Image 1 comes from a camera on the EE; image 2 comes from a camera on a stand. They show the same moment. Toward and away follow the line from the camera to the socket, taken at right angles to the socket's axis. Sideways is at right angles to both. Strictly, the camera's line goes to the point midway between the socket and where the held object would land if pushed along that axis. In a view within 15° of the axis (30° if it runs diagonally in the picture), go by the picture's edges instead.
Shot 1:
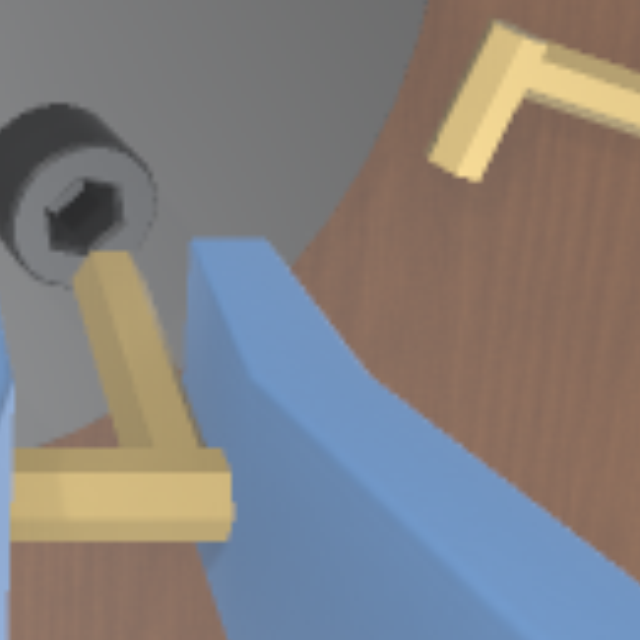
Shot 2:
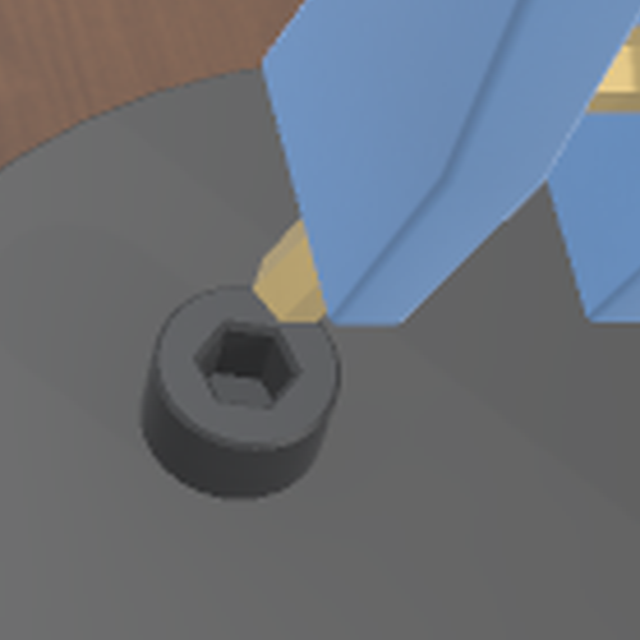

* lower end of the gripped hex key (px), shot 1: x=107, y=278
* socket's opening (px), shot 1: x=85, y=217
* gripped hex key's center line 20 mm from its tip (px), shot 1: x=149, y=404
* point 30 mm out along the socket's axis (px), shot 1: x=267, y=418
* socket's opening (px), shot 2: x=247, y=364
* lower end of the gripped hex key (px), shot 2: x=287, y=291
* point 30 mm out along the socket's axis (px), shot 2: x=313, y=138
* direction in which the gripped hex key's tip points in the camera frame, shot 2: [-0.31, 0.46, 0.83]
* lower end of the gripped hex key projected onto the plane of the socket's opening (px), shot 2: x=270, y=351
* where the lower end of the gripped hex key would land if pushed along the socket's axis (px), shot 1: x=64, y=228
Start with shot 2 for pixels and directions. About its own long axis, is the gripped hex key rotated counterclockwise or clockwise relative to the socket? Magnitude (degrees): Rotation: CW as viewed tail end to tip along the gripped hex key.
19° counterclockwise
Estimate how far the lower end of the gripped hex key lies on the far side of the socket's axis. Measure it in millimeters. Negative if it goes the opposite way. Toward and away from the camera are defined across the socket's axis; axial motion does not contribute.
1.5
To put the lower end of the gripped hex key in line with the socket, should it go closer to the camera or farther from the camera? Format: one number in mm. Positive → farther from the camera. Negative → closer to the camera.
-1.5
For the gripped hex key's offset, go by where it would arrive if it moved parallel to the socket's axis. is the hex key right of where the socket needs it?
yes
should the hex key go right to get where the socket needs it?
no
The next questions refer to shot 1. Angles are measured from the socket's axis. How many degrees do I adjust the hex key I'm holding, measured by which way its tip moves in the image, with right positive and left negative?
-10°
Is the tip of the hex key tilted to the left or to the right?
The tip is tilted to the right.
